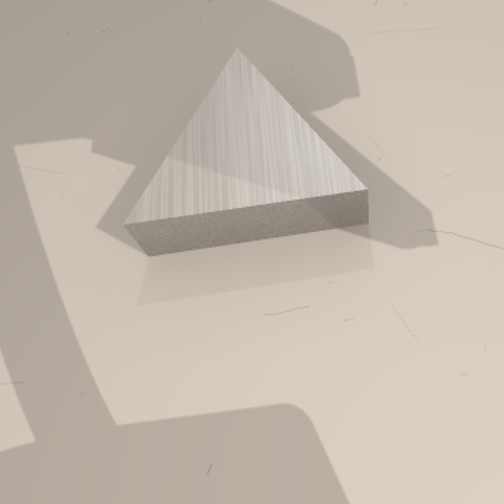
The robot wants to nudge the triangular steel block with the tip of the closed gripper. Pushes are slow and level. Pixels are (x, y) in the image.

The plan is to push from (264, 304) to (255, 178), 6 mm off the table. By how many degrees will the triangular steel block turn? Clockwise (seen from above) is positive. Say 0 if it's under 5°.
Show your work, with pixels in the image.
In the image, it goes mostly up.
The center of mass is at (250, 166). Projected to the push's height, it's at (253, 175).
The push's line passes through the center of mass.
Pushing up, through the center of mass, slides it with almost no turn.
Answer: 0
